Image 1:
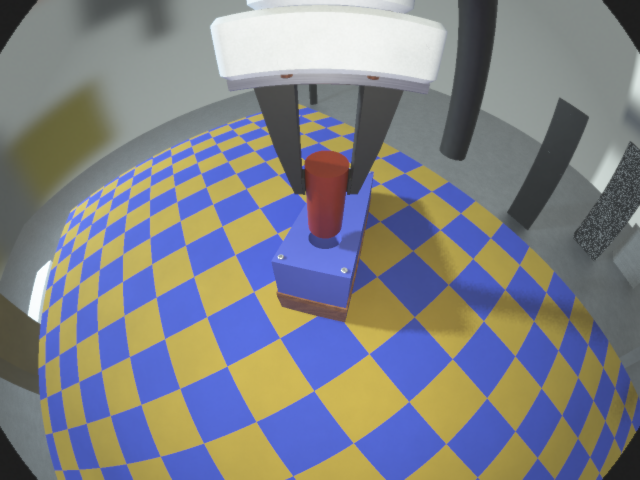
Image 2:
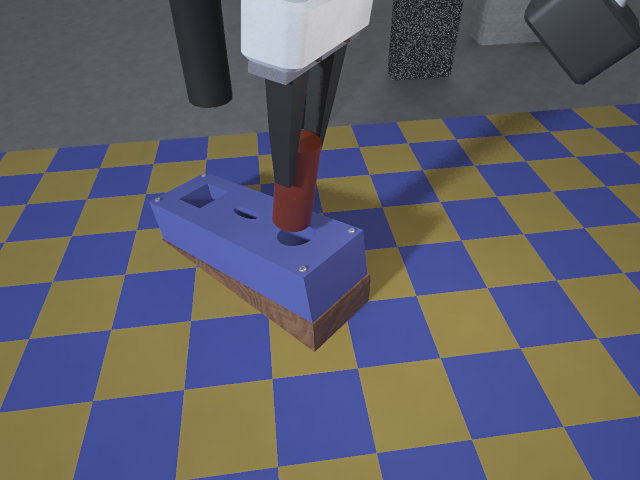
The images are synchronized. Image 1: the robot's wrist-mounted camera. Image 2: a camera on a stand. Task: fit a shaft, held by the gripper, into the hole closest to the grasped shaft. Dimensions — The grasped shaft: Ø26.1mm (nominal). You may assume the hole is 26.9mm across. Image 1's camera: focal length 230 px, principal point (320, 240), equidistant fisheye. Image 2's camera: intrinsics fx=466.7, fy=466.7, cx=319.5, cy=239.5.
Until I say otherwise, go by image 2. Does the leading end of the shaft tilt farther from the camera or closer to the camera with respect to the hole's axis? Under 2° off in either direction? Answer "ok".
farther
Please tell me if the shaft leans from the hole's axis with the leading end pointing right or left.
left
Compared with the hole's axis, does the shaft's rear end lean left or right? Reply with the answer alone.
right
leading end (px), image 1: (325, 224)
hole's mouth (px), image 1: (325, 237)
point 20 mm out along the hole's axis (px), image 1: (325, 217)
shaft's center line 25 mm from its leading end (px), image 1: (325, 202)
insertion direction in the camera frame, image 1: [0.00, 0.75, 0.66]
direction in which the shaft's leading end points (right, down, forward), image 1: [0.00, 0.54, 0.84]
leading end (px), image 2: (291, 219)
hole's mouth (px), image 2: (296, 234)
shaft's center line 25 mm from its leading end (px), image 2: (294, 188)
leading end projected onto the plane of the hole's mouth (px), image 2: (294, 234)
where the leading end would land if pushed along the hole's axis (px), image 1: (324, 236)
